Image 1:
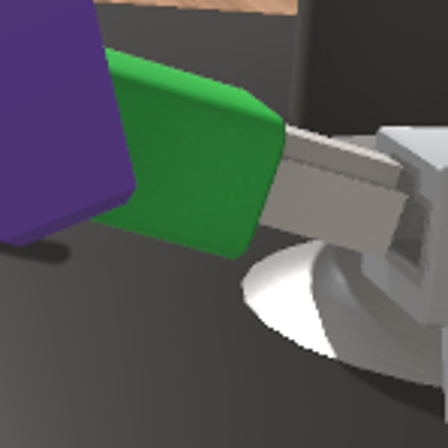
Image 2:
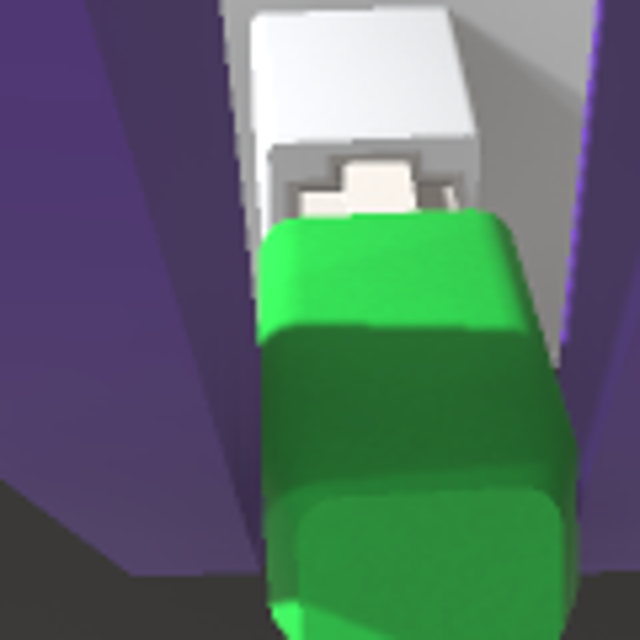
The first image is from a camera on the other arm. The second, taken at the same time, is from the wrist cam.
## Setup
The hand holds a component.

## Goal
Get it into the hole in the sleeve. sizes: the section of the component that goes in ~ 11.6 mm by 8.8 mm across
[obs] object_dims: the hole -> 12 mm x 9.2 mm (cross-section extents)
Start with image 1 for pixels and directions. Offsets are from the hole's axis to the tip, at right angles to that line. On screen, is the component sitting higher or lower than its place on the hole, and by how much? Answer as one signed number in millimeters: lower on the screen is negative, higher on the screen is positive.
+1.2 mm

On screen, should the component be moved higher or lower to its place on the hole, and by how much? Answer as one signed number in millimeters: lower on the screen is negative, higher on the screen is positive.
-1.2 mm

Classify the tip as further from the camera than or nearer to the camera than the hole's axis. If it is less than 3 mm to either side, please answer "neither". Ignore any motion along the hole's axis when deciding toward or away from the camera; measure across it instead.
neither

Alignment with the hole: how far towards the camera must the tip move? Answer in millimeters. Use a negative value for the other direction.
-0.4

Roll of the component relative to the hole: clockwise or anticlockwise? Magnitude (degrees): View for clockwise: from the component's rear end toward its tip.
anticlockwise, 0.8 deg

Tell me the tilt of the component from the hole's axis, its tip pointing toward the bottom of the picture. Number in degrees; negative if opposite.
14.6

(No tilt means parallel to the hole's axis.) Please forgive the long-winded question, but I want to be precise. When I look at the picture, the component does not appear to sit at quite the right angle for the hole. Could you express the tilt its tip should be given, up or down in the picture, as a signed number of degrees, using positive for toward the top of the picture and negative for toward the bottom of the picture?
+14.6°

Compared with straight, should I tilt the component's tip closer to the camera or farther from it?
Closer to the camera.

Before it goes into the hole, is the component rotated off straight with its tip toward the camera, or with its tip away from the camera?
It's rotated with its tip away from the camera.

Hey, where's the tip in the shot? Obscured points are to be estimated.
[377, 211]

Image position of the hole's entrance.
[398, 223]

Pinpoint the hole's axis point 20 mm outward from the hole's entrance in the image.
[212, 223]

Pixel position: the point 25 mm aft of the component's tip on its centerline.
[150, 146]

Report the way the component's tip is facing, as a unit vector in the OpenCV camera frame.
[0.92, 0.28, 0.29]

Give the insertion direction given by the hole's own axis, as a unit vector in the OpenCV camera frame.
[0.96, 0.02, 0.29]

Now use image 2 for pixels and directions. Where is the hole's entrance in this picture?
[374, 222]

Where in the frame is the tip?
[377, 228]

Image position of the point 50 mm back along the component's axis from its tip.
[425, 547]

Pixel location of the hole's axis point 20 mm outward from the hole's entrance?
[400, 384]

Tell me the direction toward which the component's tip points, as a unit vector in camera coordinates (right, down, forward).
[-0.10, -0.42, 0.90]

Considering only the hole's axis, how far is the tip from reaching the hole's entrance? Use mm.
2.5 mm

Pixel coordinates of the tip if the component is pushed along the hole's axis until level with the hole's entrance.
[374, 209]

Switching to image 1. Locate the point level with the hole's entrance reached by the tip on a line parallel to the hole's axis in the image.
[400, 211]
